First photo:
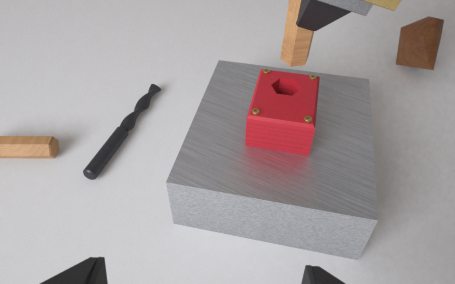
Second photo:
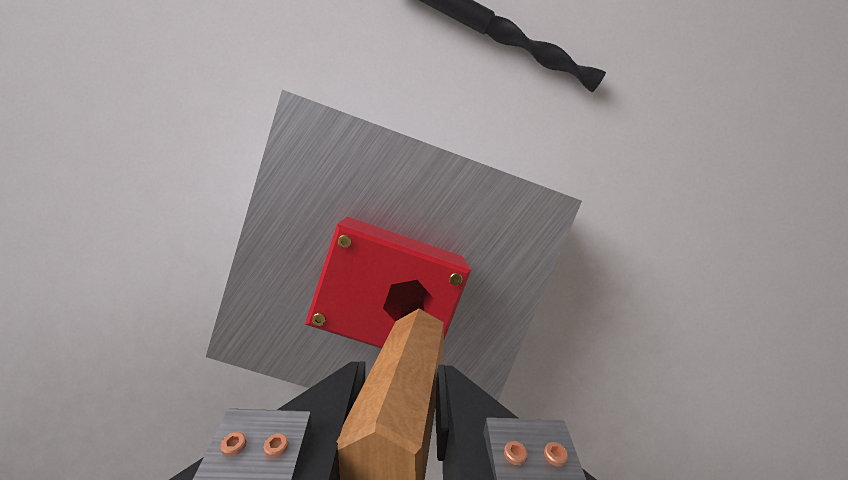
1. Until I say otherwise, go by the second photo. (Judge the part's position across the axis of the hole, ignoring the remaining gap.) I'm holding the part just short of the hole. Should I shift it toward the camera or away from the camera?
I should shift it toward the camera.
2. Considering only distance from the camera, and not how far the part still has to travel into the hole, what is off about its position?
It is too far from the camera
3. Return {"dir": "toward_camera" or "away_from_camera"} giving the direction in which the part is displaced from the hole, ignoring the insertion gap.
{"dir": "away_from_camera"}
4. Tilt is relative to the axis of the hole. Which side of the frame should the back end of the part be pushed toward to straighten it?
Right
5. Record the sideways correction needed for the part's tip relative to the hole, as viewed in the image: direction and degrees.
Left, 9°
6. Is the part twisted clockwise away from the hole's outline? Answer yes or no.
No
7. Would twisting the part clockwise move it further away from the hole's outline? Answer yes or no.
No
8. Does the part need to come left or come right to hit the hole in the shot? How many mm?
Left, 4.4 mm
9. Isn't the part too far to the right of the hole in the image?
Yes
